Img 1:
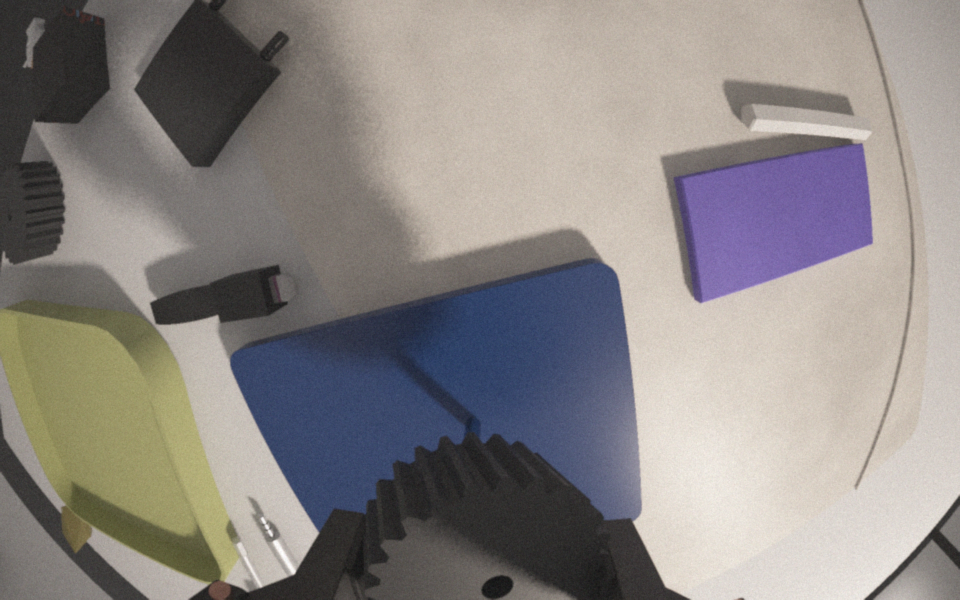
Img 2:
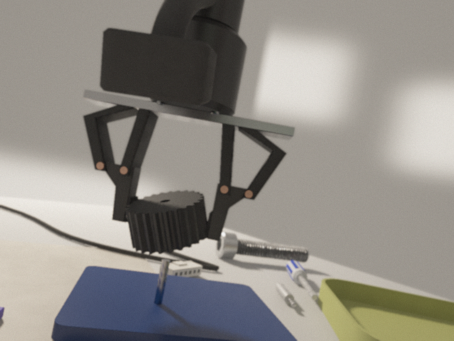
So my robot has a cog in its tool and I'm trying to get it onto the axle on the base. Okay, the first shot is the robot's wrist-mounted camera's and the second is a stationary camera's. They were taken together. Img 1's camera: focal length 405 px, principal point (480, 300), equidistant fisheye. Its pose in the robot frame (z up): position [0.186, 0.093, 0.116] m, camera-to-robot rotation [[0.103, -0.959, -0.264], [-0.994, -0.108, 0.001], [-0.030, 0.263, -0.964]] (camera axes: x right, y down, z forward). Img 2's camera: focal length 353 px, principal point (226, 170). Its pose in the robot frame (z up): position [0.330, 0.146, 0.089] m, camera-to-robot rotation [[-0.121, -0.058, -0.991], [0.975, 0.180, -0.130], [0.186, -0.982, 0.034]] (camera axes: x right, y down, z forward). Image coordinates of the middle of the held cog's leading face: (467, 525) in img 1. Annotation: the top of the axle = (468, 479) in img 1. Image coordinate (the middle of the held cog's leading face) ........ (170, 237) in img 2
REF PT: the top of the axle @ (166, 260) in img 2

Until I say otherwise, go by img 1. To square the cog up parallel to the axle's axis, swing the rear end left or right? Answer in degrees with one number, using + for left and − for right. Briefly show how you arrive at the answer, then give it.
Leading end at (467, 525)
20 mm back along its center line: (491, 575)
If it were straight, that would be at (461, 593)
The difference has a component of 27.7 px right
At about 5.13 px/mm, that's 27.7 / 5.13 = 5.4 mm
Its rear end leans asin(5.4 / 20) = 16° that way, so its leading end points left
So: 16

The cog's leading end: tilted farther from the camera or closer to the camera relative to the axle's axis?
farther

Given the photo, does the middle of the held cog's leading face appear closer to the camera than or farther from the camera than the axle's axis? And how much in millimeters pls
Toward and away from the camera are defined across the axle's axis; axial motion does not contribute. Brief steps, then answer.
Img 1: leading end at (467, 525), axle at (468, 479)
Img 2: leading end at (170, 237), axle at (166, 260)
Let g be the gap along the axis, d the offset away from img 1's camera, and s the offset to the right in img 1
s ≈ 0.5 mm
In img 1 it looks 11.3 mm out along the axis: 0.65 g + 0.76 d = 11.3
In img 2 it looks 14.0 mm out along the axis: 0.97 g + 0.23 d + 0.05 s = 14.0
Solving: g = 13.6 mm, d = 3.2 mm
So: farther, 3.2 mm
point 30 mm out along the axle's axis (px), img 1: (461, 570)
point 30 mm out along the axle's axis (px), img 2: (175, 212)
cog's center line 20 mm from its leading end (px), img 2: (166, 207)
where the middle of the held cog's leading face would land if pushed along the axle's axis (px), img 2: (166, 258)
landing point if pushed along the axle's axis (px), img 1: (470, 488)

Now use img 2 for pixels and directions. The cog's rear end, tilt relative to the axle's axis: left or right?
left

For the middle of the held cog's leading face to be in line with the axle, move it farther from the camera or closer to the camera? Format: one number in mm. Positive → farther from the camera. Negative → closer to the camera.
-3.2

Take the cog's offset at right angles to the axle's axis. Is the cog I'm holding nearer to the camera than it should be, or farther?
It's farther than it should be.
